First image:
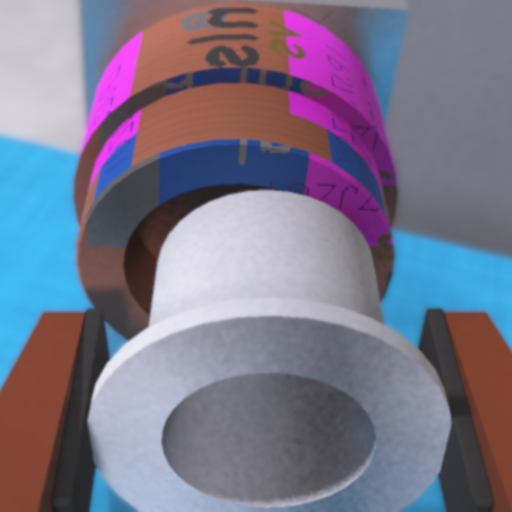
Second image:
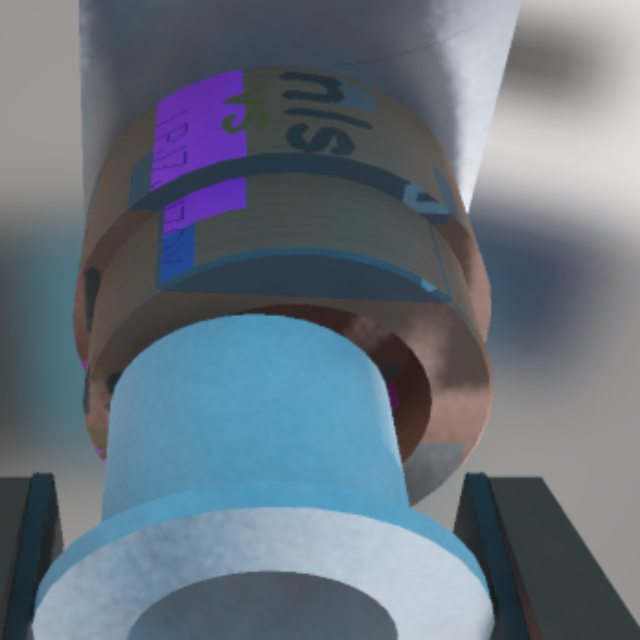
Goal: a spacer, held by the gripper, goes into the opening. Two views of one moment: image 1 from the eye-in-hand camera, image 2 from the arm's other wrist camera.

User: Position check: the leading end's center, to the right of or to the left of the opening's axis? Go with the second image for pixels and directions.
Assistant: left

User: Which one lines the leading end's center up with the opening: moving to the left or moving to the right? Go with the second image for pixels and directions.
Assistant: right

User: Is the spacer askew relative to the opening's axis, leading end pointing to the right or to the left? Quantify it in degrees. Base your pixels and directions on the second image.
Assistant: left, 1°

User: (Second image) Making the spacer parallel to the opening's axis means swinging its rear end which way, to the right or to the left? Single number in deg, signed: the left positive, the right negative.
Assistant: +1

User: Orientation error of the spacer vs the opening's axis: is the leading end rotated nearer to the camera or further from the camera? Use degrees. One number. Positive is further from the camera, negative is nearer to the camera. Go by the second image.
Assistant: -2

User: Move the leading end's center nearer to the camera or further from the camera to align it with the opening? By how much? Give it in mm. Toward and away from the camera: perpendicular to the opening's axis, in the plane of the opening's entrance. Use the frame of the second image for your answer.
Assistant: further, 1 mm
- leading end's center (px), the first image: (265, 276)
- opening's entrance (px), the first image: (235, 271)
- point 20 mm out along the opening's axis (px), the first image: (234, 422)
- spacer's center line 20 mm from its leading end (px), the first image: (268, 425)
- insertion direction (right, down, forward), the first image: [0.01, -0.60, 0.80]
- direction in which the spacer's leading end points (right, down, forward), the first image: [0.02, -0.57, 0.82]
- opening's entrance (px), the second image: (287, 414)
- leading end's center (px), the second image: (249, 417)
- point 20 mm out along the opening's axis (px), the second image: (303, 612)
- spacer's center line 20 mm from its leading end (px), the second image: (260, 622)
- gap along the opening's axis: 1 mm
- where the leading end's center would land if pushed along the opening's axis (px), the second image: (249, 412)
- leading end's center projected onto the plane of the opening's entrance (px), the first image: (265, 273)

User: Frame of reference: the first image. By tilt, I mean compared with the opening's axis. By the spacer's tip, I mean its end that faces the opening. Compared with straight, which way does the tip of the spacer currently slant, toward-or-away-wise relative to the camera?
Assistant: Away from the camera

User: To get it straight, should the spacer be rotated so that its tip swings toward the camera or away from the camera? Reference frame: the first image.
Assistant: Toward the camera
